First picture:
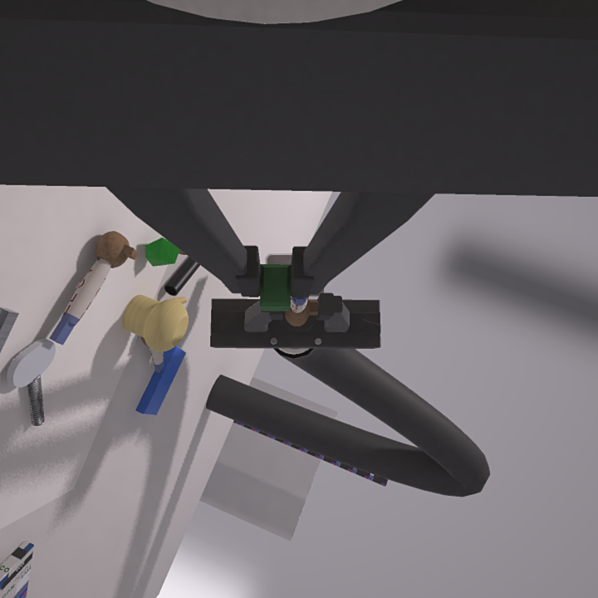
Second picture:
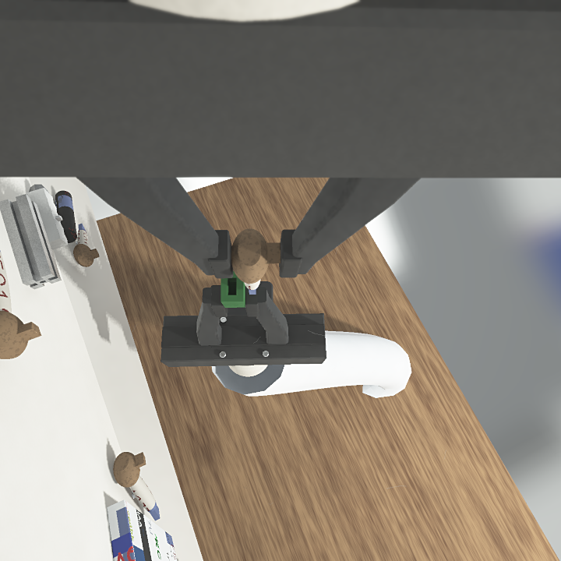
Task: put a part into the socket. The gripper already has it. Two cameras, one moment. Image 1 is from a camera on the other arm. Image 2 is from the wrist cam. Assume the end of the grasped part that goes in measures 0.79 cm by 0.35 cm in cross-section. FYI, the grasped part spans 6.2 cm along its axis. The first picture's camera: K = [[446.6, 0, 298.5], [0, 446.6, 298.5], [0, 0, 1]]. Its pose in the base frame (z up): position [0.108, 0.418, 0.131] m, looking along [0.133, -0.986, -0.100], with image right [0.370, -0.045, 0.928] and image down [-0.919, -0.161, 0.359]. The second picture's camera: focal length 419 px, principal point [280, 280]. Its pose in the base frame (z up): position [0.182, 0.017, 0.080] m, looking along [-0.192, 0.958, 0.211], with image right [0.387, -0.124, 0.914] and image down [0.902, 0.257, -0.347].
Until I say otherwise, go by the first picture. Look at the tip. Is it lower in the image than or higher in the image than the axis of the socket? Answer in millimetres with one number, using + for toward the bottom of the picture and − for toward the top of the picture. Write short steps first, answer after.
Tip at [300, 290], socket at [275, 292]
Gap along the axis ≈ 1.3 mm
Pushed straight in, it lands at [300, 290]
Its miss has a component of 1.8 px toward the top of the picture
Scale that way ≈ 2.31 px/mm
Offset = 1.8 / 2.31 = 0.8 mm
So: -0.8
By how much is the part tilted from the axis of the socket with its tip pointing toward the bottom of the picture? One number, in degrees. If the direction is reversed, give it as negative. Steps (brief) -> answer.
Tip at [300, 290]
50 mm back along its center line: [297, 305]
If it were straight, that would be at [296, 302]
The difference has a component of 3.7 px toward the bottom of the picture
At about 1.83 px/mm, that's 3.7 / 1.83 = 2.0 mm
Its rear end leans asin(2.0 / 50) = 2° that way, so its tip points toward the top of the picture
So: -2
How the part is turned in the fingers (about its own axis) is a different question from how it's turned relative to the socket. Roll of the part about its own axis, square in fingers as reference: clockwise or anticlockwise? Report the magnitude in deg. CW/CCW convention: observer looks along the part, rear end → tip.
0°
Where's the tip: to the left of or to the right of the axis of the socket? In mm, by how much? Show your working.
Tip at [300, 290], socket at [275, 292]
Gap along the axis ≈ 1.3 mm
Pushed straight in, it lands at [300, 290]
Its miss has a component of 24.9 px to the right
Scale that way ≈ 2.33 px/mm
Offset = 24.9 / 2.33 = 10.7 mm
So: Right, 10.7 mm
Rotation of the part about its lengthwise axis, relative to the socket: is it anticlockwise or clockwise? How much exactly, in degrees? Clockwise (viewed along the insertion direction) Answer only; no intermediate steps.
0°
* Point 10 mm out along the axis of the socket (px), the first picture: [275, 294]
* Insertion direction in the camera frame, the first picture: [0.05, -0.10, -0.99]
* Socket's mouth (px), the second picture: [232, 286]
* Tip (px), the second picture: [252, 287]
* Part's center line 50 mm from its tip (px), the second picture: [250, 259]
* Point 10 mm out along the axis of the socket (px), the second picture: [230, 282]
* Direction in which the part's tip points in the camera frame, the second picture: [-0.05, 0.24, 0.97]
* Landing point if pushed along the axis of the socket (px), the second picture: [252, 287]
